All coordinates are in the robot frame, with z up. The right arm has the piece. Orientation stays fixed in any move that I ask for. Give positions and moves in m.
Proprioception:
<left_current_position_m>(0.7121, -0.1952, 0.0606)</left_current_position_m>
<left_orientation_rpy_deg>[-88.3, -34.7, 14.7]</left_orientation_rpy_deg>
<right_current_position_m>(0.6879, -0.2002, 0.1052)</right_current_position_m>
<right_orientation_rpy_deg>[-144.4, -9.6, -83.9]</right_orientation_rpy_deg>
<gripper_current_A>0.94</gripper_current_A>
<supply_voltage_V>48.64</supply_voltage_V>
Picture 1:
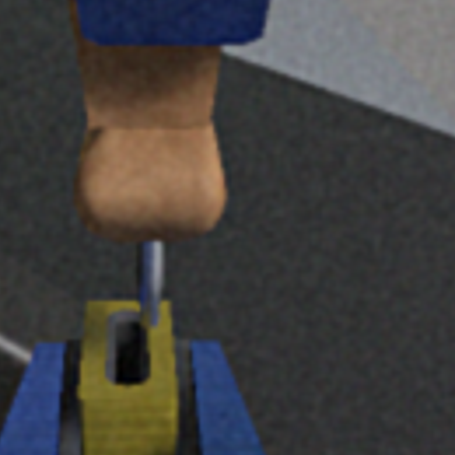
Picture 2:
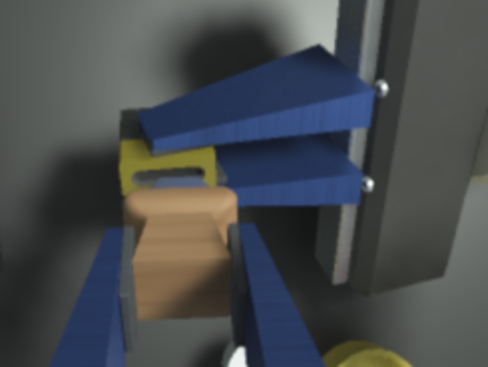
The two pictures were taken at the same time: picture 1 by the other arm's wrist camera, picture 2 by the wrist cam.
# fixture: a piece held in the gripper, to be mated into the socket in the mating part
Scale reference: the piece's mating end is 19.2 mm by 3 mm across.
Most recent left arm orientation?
[-88.3, -34.7, 14.7]
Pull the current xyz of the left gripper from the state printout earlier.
(0.7121, -0.1952, 0.0606)
